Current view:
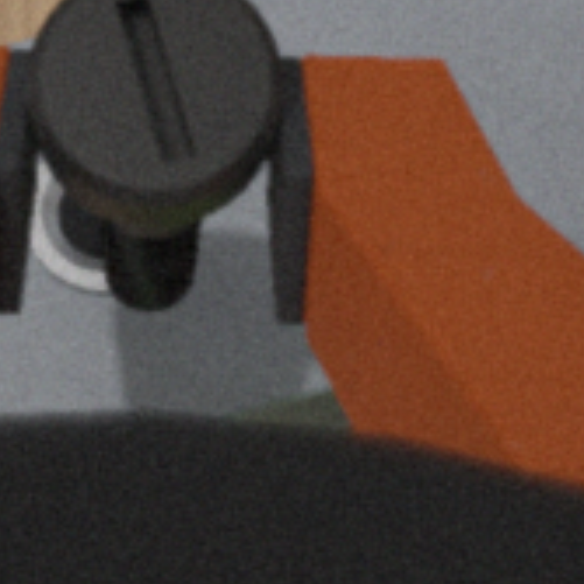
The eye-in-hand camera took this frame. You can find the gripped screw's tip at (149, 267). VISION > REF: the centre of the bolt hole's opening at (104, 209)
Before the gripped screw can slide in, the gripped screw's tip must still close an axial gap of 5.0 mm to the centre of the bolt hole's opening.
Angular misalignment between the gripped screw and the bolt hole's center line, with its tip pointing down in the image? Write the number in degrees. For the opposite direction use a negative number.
1

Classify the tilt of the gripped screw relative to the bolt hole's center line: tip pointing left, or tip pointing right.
left

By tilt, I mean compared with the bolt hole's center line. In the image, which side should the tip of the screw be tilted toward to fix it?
Right

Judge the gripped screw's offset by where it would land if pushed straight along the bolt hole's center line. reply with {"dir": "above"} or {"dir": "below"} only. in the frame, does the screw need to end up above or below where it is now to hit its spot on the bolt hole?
{"dir": "above"}

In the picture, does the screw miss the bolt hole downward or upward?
It misses downward in the picture.

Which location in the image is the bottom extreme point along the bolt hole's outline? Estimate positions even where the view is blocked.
(104, 256)

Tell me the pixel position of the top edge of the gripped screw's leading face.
(148, 223)

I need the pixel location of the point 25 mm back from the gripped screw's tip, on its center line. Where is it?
(151, 193)

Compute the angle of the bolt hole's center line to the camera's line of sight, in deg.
14

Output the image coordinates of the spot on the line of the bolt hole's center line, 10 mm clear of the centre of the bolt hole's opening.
(98, 181)

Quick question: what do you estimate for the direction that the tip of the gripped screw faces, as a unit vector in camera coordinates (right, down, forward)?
[0.03, 0.31, 0.95]

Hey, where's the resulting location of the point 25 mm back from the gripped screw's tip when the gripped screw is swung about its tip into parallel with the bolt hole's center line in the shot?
(141, 196)

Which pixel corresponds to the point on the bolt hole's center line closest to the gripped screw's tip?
(101, 195)

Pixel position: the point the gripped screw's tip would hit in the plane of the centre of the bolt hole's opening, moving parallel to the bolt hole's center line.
(150, 279)
